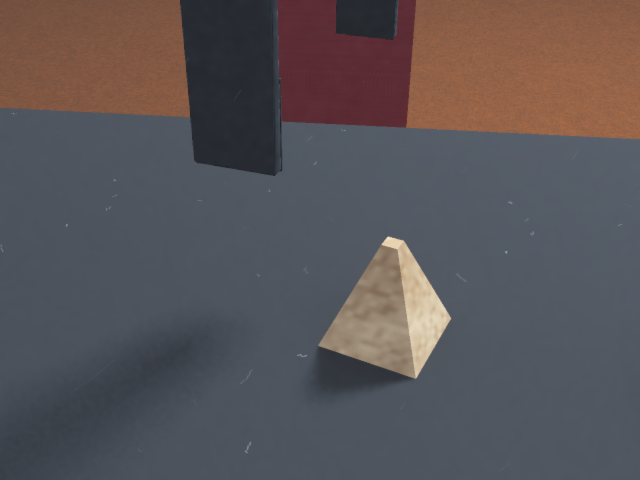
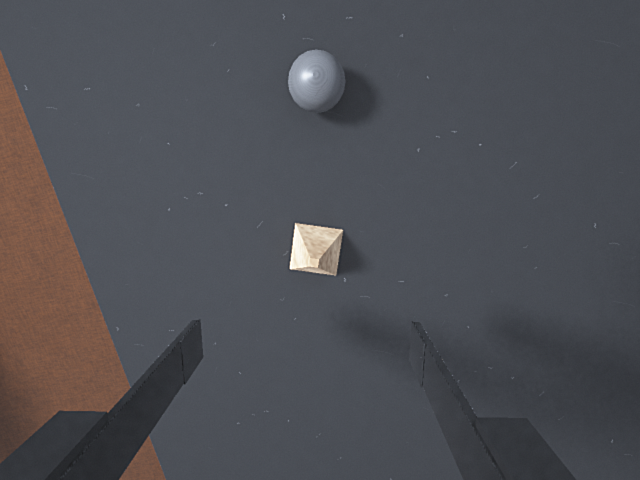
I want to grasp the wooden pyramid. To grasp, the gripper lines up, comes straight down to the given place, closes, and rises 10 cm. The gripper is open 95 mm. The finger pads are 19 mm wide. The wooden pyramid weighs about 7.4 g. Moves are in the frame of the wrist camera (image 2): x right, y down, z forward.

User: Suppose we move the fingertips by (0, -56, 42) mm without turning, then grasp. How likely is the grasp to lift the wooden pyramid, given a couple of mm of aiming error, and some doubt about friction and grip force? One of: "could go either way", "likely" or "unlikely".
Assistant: unlikely

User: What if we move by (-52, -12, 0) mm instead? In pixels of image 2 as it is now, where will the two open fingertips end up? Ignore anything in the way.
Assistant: (89, 311) and (295, 313)

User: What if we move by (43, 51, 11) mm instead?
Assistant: (297, 435) and (494, 438)
